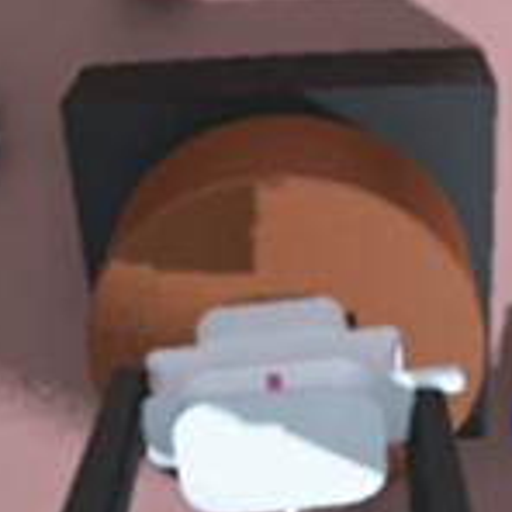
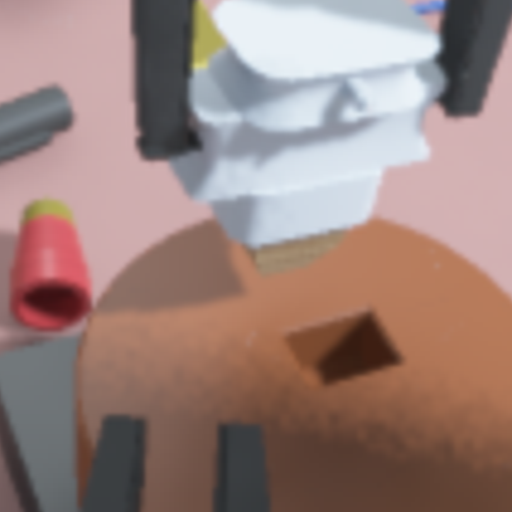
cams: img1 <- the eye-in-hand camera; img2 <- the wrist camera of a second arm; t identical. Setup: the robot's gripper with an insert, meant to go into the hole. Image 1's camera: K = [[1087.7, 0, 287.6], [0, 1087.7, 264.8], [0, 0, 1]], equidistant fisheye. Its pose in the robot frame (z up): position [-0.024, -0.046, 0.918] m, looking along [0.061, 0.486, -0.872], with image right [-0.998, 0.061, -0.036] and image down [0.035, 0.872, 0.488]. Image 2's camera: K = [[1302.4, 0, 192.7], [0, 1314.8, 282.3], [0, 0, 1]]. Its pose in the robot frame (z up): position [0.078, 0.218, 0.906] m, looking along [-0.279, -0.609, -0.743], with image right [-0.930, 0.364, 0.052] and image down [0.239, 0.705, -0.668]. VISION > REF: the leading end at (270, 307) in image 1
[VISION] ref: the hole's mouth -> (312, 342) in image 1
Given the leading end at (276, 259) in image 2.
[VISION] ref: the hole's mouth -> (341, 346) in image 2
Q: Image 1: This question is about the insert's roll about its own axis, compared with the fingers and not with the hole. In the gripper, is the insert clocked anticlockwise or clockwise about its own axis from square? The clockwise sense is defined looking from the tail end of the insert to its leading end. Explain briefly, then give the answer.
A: Across its leading end, its midline runs from (247, 310) to (293, 305)
Square in the fingers, that would run from (247, 307) to (293, 308)
So it's rolled about 9° anticlockwise
Final answer: Anticlockwise
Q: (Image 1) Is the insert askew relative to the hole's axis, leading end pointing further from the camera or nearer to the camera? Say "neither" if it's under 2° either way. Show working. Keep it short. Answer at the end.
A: Leading end at (270, 307)
50 mm back along its center line: (281, 450)
If it were straight, that would be at (256, 461)
The difference has a component of 12.1 px nearer to the camera
At about 4.57 px/mm, that's 12.1 / 4.57 = 2.6 mm
Its tail end leans asin(2.6 / 50) = 3° that way, so its leading end points further from the camera
Final answer: Further
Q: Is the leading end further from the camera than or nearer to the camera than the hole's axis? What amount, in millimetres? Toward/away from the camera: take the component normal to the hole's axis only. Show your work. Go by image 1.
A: Image 1: leading end at (270, 307), hole at (312, 342)
Image 2: leading end at (276, 259), hole at (341, 346)
Let g be the gap along the axis, d the offset away from image 1's camera, and s the offset to the right in image 1
s ≈ -9.4 mm
In image 1 it looks -6.9 mm out along the axis: 0.55 g + 0.84 d + 0.03 s = -6.9
In image 2 it looks 13.3 mm out along the axis: 0.65 g - 0.67 d + 0.37 s = 13.3
Solving: g = 10.6 mm, d = -14.8 mm
Final answer: Nearer, 14.8 mm
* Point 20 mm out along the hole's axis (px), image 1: (310, 395)
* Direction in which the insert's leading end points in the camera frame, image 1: [-0.05, -0.44, 0.89]
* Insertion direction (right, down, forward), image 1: [0.04, -0.49, 0.87]
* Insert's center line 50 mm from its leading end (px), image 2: (325, 33)
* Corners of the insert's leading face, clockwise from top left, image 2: (245, 252), (290, 242), (306, 266), (261, 276)
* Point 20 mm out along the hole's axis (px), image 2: (356, 274)
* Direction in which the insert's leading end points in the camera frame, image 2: [-0.12, 0.72, 0.69]
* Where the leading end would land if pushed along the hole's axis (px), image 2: (270, 296)
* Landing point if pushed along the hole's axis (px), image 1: (273, 282)
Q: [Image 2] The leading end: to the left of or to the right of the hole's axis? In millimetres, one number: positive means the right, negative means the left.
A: -14.9
